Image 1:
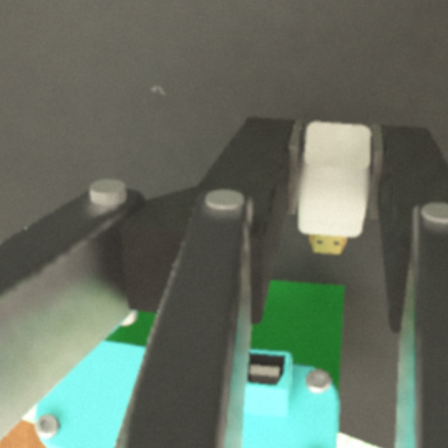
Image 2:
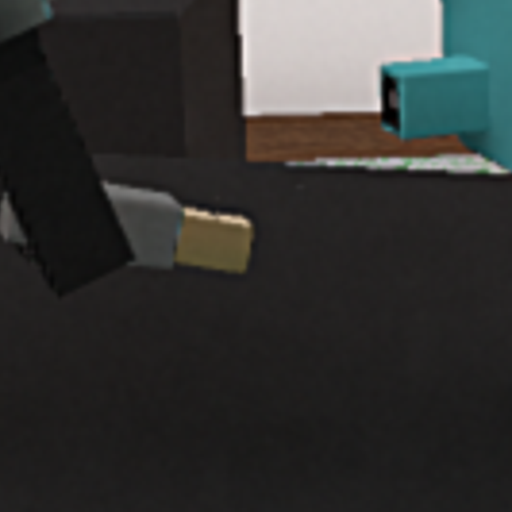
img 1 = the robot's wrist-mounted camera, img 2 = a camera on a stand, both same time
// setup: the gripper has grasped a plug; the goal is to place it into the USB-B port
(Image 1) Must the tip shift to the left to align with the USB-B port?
Yes
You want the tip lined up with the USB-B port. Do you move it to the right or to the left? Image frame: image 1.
Left
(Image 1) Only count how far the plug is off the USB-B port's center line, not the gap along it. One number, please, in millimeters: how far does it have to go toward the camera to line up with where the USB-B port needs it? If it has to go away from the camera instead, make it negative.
+21.5 mm
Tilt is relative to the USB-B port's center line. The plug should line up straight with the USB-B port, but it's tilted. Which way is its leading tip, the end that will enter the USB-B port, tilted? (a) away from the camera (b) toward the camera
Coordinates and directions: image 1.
a
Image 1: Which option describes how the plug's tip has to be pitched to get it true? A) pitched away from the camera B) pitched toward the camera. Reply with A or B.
B
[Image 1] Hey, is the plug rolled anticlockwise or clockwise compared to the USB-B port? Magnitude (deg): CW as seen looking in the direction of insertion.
0°
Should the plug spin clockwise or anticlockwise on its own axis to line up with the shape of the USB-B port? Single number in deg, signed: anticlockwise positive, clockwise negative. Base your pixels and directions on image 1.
0
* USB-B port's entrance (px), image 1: (264, 369)
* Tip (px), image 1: (327, 238)
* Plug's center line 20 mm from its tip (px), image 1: (332, 194)
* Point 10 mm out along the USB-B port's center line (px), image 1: (262, 346)
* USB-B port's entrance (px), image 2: (390, 101)
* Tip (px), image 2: (245, 245)
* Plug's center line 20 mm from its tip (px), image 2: (120, 224)
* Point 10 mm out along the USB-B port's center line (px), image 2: (327, 107)
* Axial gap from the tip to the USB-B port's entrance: 20.7 mm
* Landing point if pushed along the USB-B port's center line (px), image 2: (372, 230)
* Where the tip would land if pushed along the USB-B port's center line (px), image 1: (324, 293)
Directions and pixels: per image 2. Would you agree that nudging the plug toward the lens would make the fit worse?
No
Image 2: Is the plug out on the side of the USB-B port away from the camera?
Yes
